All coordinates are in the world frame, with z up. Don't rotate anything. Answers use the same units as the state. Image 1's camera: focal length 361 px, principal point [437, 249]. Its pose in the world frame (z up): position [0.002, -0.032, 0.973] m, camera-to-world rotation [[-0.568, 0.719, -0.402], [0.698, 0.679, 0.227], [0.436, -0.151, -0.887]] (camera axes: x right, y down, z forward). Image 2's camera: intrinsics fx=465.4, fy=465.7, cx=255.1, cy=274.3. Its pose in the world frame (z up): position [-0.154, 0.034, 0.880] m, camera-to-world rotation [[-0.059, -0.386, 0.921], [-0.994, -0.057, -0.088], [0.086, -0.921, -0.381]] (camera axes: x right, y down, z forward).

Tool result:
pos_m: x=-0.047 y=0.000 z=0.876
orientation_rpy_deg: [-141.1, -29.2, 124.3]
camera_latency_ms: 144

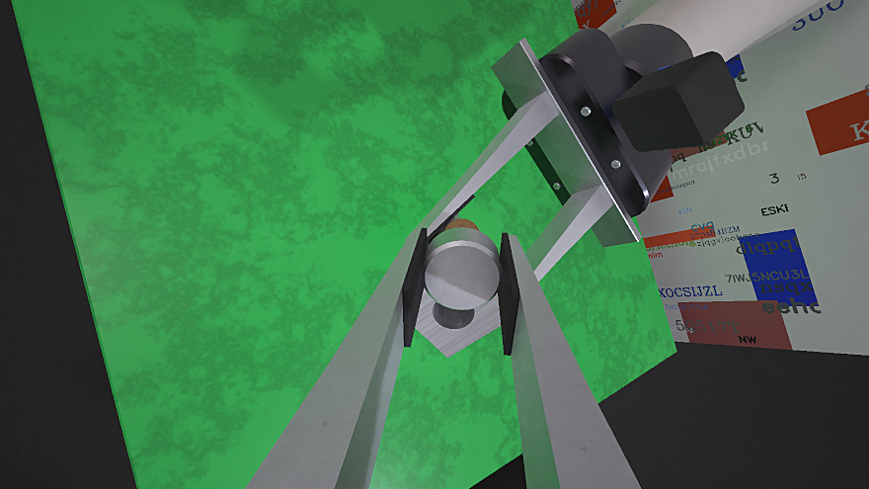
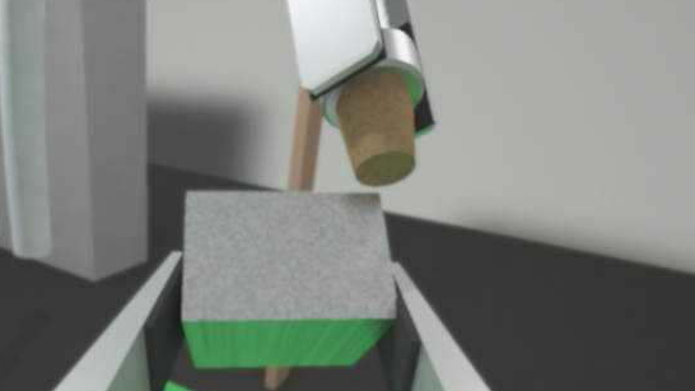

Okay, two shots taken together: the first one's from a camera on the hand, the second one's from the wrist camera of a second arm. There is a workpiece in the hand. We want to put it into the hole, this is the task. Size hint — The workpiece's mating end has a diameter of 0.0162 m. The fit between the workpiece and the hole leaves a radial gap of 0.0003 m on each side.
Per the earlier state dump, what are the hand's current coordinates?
x=-0.047 y=0.000 z=0.876
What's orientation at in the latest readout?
[-141.1, -29.2, 124.3]
